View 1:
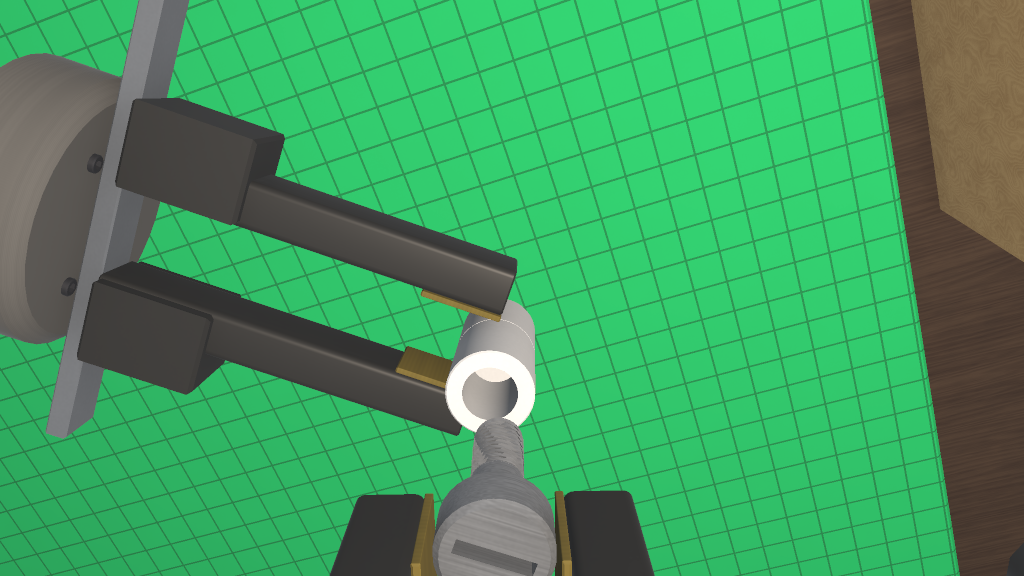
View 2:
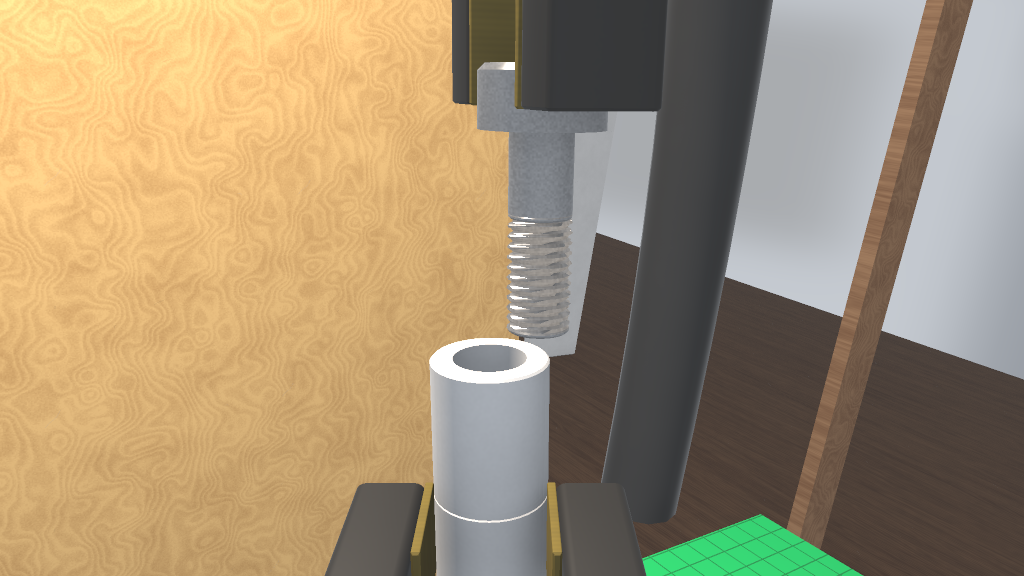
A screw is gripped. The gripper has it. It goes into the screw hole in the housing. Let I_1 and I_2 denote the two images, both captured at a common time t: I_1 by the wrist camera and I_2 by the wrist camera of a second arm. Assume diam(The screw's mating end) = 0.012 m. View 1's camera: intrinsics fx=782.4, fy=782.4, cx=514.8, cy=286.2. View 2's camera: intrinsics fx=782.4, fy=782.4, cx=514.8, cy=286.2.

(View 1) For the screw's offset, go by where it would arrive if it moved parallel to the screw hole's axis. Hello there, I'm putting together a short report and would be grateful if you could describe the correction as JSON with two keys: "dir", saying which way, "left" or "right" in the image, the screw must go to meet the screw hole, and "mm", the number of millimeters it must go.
{"dir": "left", "mm": 3}
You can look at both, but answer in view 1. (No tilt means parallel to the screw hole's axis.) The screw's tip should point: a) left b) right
b
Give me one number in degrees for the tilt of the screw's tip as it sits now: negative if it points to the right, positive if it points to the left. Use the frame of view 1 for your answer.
+2°
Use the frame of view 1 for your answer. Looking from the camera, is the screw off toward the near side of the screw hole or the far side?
Far side
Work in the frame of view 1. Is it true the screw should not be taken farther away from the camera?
Yes
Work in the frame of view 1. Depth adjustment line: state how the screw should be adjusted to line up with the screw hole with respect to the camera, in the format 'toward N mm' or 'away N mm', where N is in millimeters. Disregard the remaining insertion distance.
toward 10 mm
